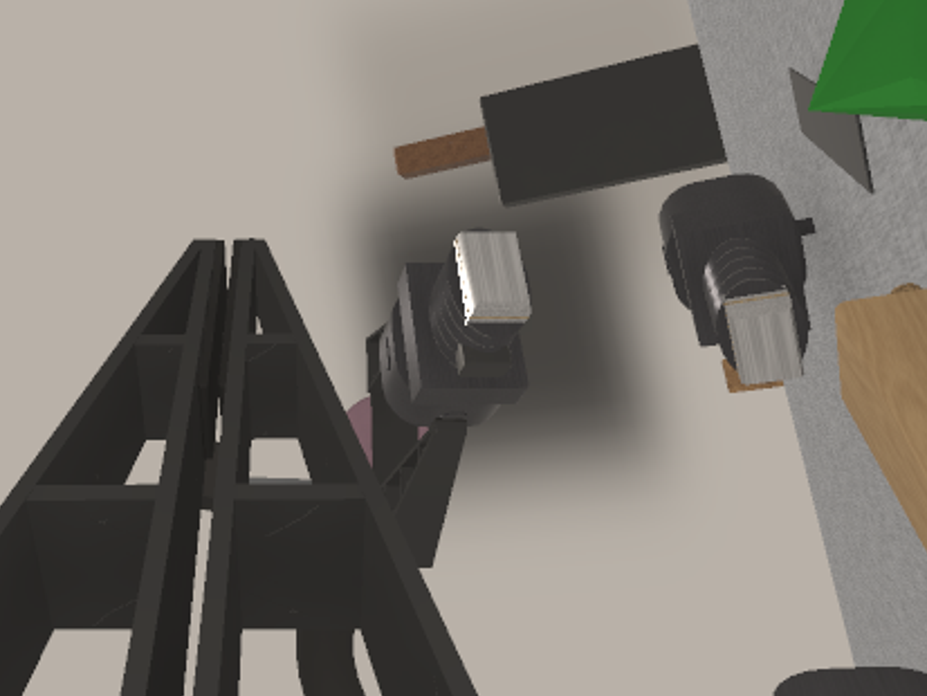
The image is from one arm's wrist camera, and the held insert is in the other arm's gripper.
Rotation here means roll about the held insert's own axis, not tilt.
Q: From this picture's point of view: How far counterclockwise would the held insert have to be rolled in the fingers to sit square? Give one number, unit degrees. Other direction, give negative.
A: -3.9
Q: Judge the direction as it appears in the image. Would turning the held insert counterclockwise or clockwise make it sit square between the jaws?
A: Clockwise
